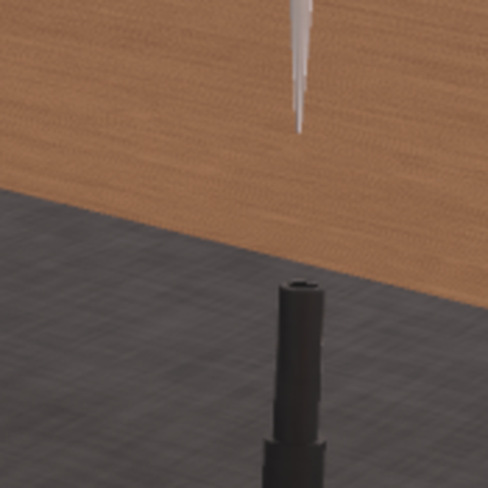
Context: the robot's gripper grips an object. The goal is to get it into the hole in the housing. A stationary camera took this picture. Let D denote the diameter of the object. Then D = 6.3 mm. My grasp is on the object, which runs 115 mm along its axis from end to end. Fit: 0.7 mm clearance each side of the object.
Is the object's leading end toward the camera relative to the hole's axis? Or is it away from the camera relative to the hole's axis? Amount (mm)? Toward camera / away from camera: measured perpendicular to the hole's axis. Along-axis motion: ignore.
Can't tell exactly from this view: somewhere between 5.0 mm toward and 9.0 mm away. A closer look or another angle would help.

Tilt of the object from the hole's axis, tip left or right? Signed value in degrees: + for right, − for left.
2

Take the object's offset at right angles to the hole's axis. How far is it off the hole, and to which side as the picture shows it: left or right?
2.9 mm to the left

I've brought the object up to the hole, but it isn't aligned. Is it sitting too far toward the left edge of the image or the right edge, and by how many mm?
The left edge, 2.9 mm

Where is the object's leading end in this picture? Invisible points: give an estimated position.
[298, 131]

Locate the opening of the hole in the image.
[302, 285]

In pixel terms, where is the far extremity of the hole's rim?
[302, 282]

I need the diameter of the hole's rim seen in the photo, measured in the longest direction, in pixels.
31

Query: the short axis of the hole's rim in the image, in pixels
7

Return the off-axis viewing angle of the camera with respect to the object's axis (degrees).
80

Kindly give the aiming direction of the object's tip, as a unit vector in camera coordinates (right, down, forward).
[-0.02, 0.99, 0.14]

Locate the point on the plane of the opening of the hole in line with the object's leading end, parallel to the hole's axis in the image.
[291, 284]

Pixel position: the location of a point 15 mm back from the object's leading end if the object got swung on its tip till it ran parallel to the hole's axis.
[301, 71]
